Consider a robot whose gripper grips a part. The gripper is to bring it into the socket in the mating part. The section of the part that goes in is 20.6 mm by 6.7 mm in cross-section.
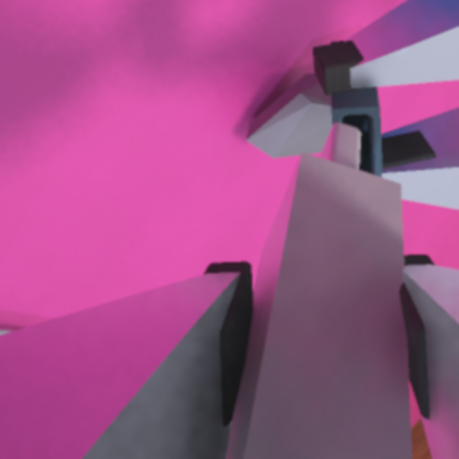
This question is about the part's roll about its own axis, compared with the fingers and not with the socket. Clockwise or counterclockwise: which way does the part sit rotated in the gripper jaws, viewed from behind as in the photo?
Clockwise
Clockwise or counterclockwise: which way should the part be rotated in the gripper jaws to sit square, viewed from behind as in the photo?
Counterclockwise
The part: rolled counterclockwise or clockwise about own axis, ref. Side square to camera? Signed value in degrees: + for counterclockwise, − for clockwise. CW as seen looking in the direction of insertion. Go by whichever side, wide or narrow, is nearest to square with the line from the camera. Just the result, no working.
-14
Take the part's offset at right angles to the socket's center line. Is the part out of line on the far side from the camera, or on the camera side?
On the camera side, 4 mm.
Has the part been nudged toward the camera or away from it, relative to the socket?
Toward it
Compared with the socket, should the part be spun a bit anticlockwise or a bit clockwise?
anticlockwise
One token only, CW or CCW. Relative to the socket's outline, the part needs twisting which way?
CCW
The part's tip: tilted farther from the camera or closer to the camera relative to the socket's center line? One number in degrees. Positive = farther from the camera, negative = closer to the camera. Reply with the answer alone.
0
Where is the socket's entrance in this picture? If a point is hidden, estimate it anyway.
(357, 150)
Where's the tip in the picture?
(334, 156)
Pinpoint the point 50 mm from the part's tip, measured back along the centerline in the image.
(311, 361)
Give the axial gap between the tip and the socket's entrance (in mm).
6 mm
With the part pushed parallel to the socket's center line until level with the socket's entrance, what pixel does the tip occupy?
(333, 139)
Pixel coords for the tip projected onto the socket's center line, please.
(359, 167)
